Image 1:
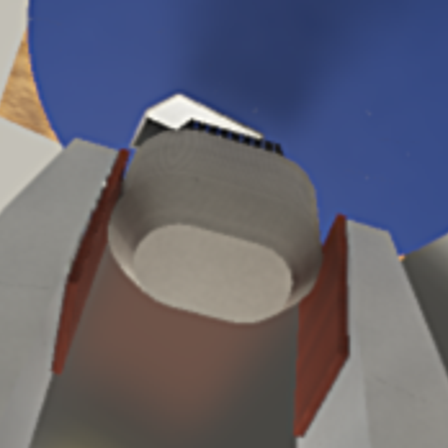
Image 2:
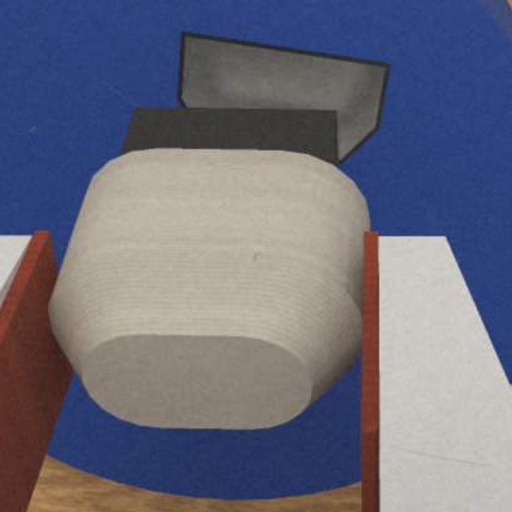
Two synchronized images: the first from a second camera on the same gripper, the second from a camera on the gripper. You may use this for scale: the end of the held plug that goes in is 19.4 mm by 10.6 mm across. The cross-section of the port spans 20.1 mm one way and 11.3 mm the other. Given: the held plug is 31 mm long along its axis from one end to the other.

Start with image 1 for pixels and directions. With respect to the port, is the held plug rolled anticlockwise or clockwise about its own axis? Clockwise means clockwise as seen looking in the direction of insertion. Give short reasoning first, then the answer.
Across its tip, its midline runs from (162, 143) to (287, 180)
Matched to the port, that would run from (166, 134) to (283, 188)
So it's rolled about 9° anticlockwise
=> Anticlockwise
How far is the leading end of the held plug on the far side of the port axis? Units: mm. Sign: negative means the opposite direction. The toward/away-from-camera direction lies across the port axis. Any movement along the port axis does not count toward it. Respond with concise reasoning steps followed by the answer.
Image 1: tip at (225, 161), port at (204, 144)
Image 2: tip at (241, 151), port at (280, 102)
Let g be the gap along the axis, d the offset away from image 1's camera, and s the offset to the right in image 1
s ≈ 3.7 mm
In image 1 it looks 1.7 mm out along the axis: 0.52 g + 0.85 d - 0.03 s = 1.7
In image 2 it looks 5.4 mm out along the axis: 0.44 g - 0.87 d + 0.23 s = 5.4
Solving: g = 6.6 mm, d = -1.9 mm
=> -1.9
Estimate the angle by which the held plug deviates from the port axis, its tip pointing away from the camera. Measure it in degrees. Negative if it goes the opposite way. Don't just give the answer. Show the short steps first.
If it were straight, the held plug would be seen about 32° from end-on
It's seen about 25° from end-on
Its back end leans 32 - 25 = 7° nearer to the camera, so its tip points further from the camera
=> 7
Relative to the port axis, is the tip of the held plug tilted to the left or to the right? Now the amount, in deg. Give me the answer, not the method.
2° left
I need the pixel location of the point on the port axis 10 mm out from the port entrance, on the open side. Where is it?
(195, 178)
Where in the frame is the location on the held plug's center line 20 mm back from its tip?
(217, 228)
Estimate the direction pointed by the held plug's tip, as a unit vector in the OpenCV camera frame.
[-0.08, -0.51, 0.85]
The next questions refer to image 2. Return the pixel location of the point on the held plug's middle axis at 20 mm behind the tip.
(215, 289)
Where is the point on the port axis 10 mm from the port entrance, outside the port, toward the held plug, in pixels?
(273, 149)
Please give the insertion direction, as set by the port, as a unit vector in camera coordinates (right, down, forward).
[-0.01, -0.61, 0.79]
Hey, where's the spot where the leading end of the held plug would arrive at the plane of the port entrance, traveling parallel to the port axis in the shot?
(247, 121)
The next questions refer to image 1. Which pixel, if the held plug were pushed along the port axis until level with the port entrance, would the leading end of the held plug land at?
(230, 139)
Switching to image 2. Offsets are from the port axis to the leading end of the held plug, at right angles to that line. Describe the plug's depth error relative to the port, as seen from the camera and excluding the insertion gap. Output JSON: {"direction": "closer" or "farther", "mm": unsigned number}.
{"direction": "farther", "mm": 2.9}
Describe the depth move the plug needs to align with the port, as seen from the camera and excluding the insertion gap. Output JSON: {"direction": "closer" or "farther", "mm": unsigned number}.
{"direction": "closer", "mm": 2.9}
